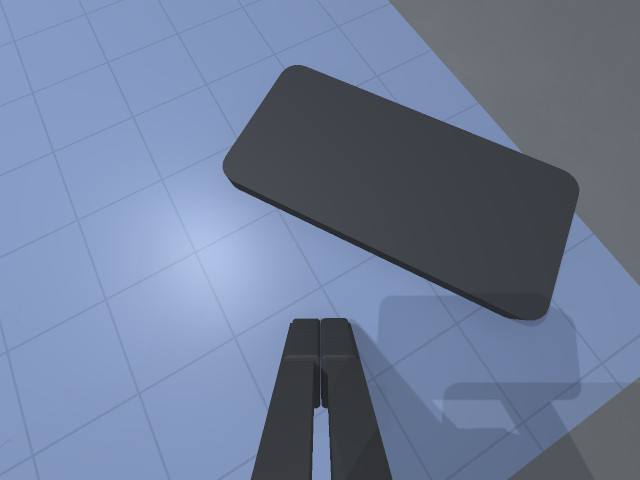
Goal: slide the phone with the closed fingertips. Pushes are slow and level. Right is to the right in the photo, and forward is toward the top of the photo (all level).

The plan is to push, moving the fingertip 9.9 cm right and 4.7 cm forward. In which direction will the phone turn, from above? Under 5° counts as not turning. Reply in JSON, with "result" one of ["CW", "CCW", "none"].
{"result": "CCW"}

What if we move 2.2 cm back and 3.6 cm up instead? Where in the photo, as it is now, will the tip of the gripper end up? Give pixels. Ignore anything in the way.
(320, 459)
